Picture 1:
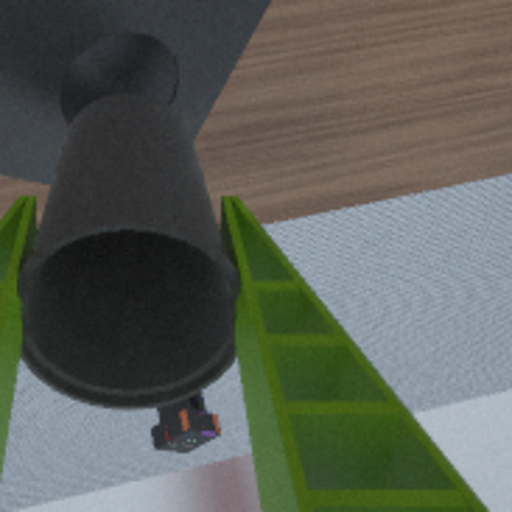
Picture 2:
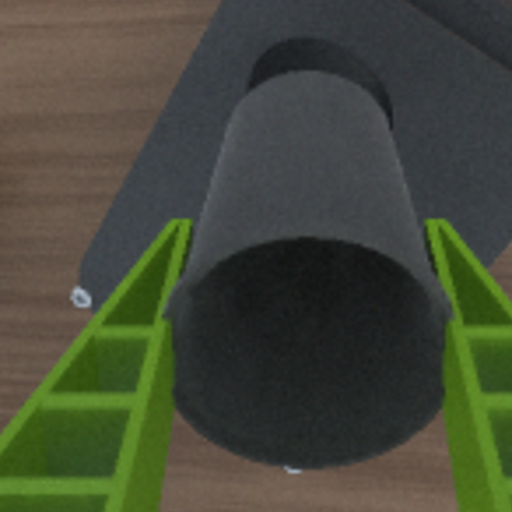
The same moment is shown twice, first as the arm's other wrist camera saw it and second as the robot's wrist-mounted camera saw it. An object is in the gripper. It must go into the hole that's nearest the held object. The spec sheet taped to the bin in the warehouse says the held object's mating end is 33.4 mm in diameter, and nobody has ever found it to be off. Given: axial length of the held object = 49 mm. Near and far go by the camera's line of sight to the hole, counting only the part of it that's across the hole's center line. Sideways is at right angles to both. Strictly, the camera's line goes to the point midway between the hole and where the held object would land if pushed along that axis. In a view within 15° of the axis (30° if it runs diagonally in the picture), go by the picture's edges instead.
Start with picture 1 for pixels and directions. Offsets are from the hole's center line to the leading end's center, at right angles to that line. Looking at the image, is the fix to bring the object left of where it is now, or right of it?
The fix is to bring it right.
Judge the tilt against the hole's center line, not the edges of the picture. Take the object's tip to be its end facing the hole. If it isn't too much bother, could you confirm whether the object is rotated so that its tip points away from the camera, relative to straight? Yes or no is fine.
Yes
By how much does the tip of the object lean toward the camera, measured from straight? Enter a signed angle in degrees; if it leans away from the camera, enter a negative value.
-10°
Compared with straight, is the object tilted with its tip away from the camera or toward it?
It's tilted with its tip away from the camera.
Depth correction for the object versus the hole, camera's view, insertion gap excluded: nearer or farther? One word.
nearer
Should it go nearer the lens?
Yes
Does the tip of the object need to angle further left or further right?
Further left
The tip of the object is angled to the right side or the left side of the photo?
It is angled to the right side.
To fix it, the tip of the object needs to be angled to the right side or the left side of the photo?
It needs to be angled to the left side.
